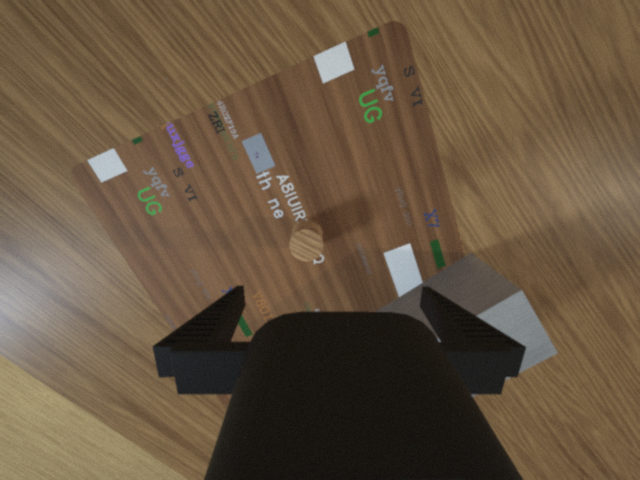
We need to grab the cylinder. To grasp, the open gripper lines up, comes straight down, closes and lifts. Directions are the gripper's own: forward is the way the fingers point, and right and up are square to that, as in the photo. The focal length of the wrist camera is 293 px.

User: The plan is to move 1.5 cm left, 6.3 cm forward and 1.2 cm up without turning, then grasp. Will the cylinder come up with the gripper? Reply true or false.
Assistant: true

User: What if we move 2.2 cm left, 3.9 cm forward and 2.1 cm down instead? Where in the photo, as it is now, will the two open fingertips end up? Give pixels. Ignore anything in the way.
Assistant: [227, 294] and [365, 294]

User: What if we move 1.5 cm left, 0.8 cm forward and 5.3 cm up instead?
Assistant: [211, 190] and [399, 193]

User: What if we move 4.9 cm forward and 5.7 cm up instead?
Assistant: [256, 174] and [405, 176]

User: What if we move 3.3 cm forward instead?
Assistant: [256, 269] and [403, 270]
